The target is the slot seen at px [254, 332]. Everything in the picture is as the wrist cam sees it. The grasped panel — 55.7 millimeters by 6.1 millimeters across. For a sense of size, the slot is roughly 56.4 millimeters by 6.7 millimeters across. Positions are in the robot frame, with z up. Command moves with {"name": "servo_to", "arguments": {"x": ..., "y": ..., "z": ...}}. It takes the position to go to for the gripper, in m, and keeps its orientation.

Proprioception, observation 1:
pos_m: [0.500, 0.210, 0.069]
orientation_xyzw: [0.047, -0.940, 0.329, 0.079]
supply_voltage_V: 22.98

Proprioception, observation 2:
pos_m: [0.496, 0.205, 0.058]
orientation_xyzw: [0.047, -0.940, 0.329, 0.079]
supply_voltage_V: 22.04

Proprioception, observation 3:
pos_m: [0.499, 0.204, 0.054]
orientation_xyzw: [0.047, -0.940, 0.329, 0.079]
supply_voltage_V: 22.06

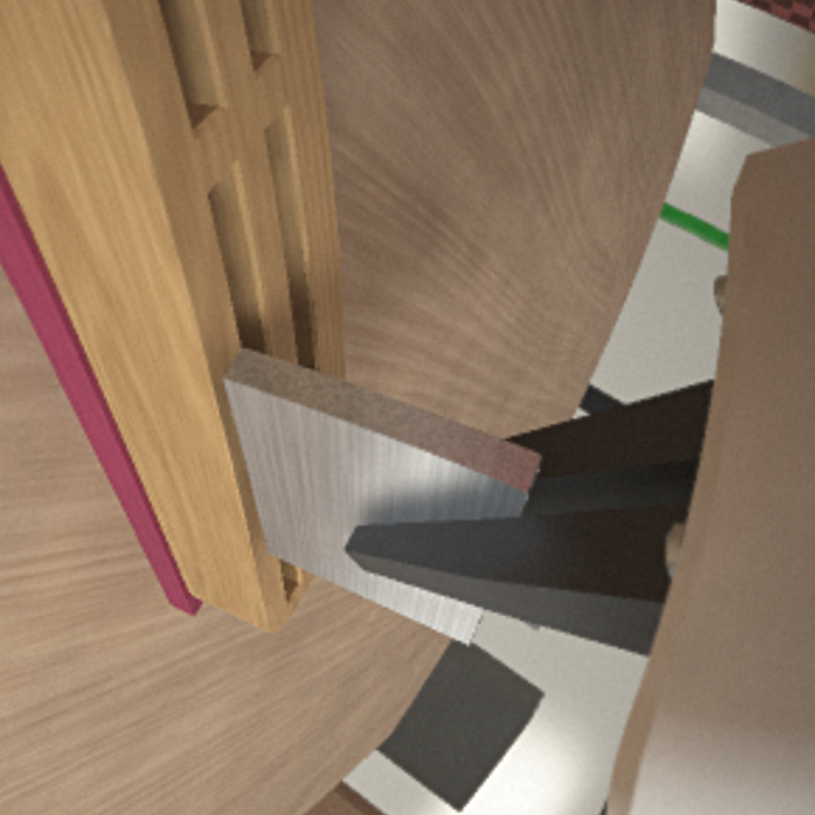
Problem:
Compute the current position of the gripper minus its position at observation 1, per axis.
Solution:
[-0.001, -0.006, -0.015]
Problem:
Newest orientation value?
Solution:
[0.047, -0.940, 0.329, 0.079]
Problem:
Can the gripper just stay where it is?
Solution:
{"name": "servo_to", "arguments": {"x": 0.499, "y": 0.204, "z": 0.054}}
